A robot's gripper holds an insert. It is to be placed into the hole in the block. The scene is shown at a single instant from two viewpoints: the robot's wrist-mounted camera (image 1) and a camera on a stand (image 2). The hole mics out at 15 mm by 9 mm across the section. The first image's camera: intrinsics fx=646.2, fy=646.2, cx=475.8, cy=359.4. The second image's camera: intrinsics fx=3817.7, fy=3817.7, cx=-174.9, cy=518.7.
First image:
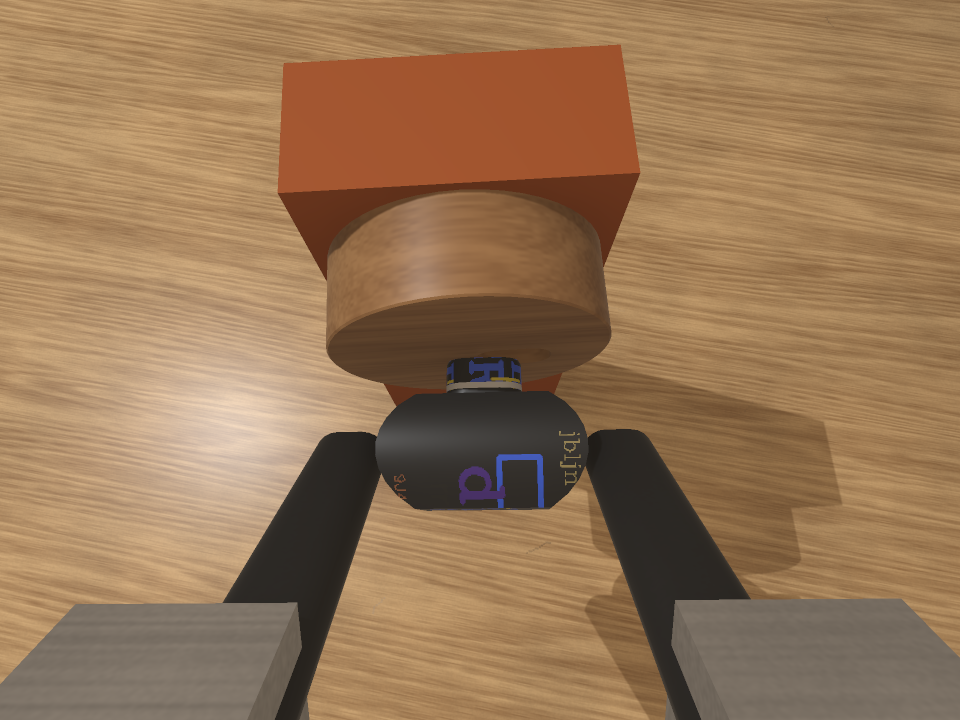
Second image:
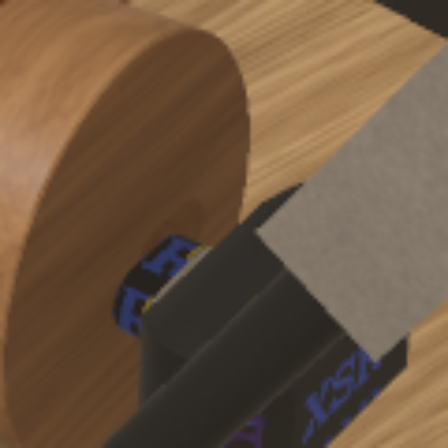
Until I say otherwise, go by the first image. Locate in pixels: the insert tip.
(483,362)
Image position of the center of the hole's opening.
(513,356)
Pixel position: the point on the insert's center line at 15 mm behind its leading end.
(484,438)
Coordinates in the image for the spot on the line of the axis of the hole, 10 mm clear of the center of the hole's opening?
(517,406)
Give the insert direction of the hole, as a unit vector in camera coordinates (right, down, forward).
[-0.06, -0.95, 0.31]
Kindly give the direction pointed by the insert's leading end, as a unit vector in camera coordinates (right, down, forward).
[-0.01, -0.97, 0.25]
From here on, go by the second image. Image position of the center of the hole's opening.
(169,247)
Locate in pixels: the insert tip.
(147,279)
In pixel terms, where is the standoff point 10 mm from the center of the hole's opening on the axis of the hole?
(243,275)
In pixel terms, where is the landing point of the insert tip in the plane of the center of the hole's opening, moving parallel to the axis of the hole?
(142,278)
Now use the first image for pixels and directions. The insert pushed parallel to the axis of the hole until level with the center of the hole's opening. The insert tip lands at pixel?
(483,359)
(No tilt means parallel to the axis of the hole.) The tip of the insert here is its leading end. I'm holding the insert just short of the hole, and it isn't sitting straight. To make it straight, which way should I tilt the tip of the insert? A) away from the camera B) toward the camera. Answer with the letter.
A
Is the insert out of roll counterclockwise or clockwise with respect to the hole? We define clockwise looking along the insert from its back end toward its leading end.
counterclockwise
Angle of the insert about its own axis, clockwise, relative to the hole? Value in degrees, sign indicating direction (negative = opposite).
-4
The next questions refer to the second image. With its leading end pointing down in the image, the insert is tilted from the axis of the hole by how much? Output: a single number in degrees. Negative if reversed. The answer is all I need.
-4
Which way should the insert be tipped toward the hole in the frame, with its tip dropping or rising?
dropping
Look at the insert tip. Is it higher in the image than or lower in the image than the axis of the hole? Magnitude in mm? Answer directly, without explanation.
4.4 mm lower
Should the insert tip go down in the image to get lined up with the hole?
no
